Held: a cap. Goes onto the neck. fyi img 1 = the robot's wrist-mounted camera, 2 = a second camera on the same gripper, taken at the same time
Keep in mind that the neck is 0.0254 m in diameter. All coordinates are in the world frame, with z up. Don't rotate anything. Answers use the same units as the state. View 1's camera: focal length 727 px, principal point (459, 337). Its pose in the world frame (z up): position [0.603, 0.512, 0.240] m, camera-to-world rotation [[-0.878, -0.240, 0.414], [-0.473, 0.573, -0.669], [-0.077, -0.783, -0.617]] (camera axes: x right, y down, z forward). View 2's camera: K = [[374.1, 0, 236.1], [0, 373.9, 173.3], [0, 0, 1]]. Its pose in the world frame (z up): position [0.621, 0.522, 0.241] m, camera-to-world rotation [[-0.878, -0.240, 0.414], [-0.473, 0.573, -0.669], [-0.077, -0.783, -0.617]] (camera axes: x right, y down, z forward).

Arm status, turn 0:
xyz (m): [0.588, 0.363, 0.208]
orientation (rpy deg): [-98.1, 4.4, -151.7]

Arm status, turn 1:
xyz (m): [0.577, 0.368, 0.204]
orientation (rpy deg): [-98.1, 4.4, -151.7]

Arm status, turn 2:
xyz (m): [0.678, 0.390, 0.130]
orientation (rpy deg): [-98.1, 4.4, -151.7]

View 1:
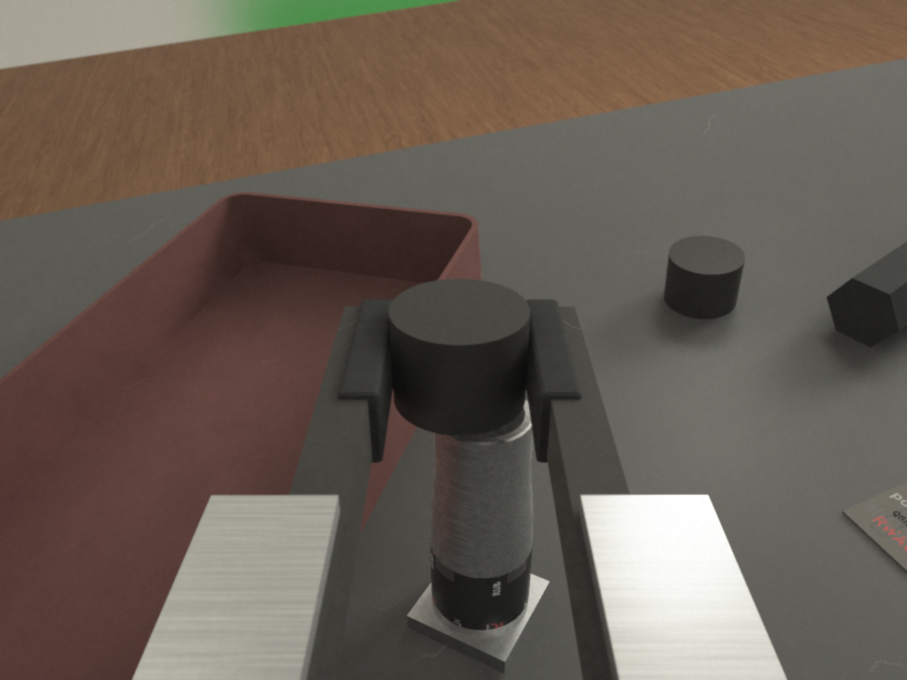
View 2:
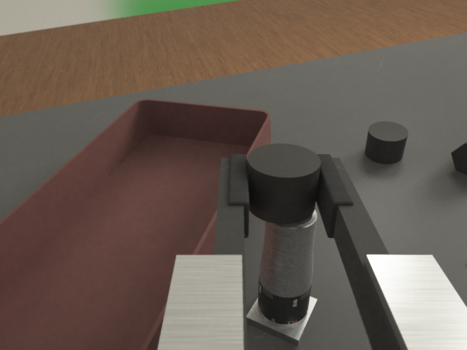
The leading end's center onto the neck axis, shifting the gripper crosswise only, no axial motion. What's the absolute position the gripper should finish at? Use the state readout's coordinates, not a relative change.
[0.675, 0.383, 0.129]
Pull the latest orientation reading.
[-98.1, 4.4, -151.7]
